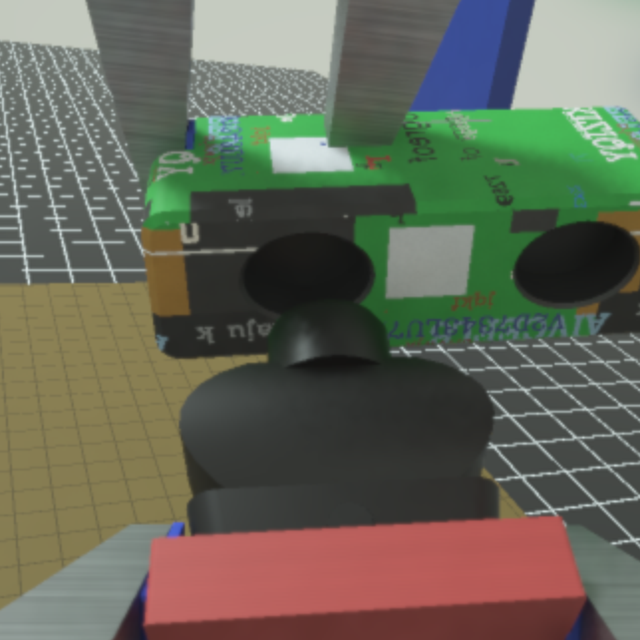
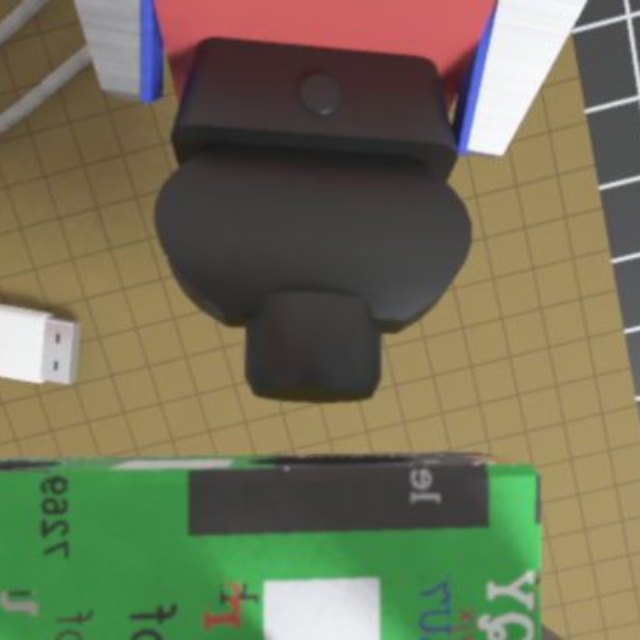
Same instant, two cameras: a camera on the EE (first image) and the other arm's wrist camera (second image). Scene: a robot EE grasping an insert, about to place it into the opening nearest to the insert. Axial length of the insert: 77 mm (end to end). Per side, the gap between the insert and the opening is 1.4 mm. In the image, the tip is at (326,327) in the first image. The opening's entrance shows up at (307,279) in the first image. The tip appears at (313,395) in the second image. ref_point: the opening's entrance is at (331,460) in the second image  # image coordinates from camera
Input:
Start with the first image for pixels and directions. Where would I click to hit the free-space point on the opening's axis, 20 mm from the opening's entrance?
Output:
(315,333)

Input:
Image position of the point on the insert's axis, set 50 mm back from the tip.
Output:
(345,532)

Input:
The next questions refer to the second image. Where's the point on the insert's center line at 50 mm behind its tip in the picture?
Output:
(316,145)

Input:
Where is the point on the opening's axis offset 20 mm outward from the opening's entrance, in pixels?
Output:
(330,351)

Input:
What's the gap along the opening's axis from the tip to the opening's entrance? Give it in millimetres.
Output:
12.0 mm

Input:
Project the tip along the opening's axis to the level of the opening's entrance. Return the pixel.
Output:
(313,459)

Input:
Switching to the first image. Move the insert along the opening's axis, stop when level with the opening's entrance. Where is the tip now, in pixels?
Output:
(321,296)

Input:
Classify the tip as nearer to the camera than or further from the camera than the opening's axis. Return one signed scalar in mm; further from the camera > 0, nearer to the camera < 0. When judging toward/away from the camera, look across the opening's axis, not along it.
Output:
+5.1

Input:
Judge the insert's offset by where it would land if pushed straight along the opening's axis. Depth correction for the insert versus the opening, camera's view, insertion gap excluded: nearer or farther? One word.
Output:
nearer

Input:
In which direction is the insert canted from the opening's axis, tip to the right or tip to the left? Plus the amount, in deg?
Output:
Right, 3°

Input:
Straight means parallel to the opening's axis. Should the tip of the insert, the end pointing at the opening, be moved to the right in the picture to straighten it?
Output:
No

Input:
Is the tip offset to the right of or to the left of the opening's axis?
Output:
Right

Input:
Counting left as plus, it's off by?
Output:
-2.5 mm

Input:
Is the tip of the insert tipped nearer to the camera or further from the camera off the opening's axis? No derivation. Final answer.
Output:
Nearer

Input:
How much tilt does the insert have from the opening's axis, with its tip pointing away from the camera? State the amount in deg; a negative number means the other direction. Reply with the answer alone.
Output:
-9
